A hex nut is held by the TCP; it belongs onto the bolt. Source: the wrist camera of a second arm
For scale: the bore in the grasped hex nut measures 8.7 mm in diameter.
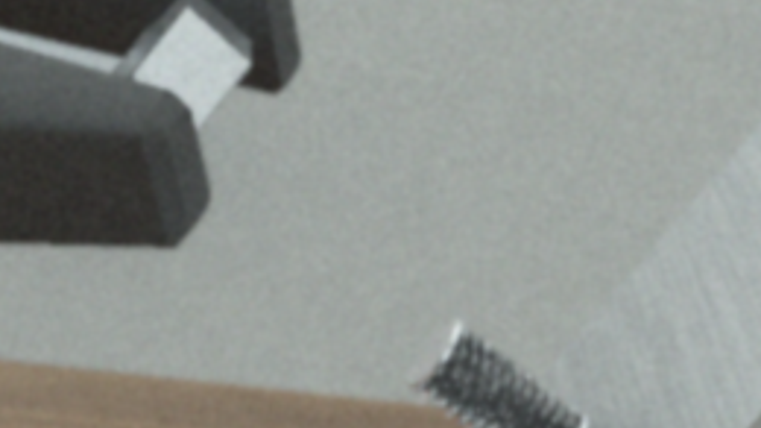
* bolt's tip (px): (431, 352)
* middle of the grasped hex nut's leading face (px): (202, 108)
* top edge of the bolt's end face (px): (456, 319)
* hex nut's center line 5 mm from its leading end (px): (155, 68)
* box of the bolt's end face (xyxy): [406, 318, 457, 386]
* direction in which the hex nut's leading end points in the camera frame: [0.69, 0.59, 0.41]
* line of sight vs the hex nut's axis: 82°
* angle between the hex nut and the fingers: 43°
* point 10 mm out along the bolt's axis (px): (345, 288)
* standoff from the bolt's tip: 30.3 mm
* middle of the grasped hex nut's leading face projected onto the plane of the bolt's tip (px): (482, 320)
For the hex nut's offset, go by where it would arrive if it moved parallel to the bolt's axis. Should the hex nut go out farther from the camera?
Yes
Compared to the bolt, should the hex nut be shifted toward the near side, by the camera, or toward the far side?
Toward the far side, 8.0 mm.
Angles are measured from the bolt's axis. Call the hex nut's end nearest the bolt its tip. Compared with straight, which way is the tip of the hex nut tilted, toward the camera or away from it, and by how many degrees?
Away from the camera, 3°
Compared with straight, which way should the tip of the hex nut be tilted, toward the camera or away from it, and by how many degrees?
Toward the camera, 3°
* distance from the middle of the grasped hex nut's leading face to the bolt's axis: 9.4 mm
